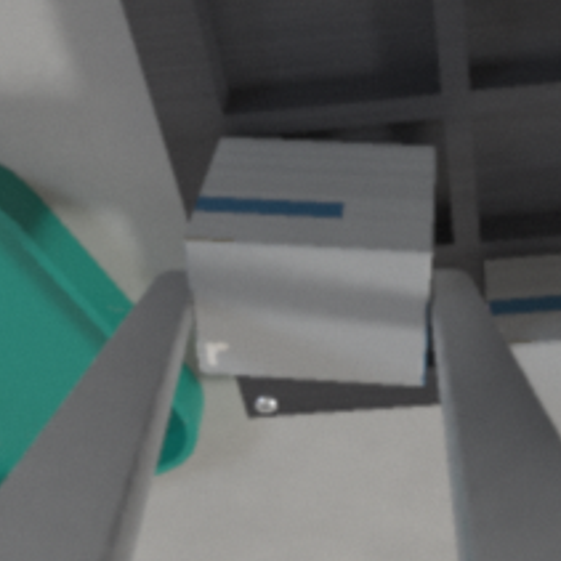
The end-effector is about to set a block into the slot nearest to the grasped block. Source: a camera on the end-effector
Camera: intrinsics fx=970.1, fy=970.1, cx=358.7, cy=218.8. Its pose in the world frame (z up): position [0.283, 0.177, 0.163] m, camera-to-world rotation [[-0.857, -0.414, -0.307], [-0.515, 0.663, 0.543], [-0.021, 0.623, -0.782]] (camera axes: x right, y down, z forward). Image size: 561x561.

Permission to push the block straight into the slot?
No. Swing the block's back end 4° right, pivoting on its leading end. Turn it 7° counterclockwise, as seen from its back end. Shift the block 3.1 mm right. Then push it straight in.
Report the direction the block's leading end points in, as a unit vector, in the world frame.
[-0.07, 0.00, -1.00]
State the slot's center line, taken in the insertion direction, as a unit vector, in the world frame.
[0.00, 0.00, -1.00]
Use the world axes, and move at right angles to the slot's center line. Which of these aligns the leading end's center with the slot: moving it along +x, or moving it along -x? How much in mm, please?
-x, 2.6 mm
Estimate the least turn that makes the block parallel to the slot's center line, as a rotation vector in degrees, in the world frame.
[0, -4, 0]
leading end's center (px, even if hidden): (329, 206)
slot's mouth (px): (346, 193)
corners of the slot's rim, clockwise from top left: (228, 138), (443, 117), (455, 244), (259, 261)
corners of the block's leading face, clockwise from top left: (225, 138), (431, 147), (425, 268), (236, 258)
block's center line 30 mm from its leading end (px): (310, 310)
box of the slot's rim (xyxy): [228, 117, 455, 261]
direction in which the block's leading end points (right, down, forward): [0.08, -0.59, 0.80]
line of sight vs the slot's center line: 37°
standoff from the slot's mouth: 3.7 mm
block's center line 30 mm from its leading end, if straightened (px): (320, 315)
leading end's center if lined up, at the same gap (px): (345, 205)
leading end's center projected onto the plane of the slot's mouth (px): (330, 194)
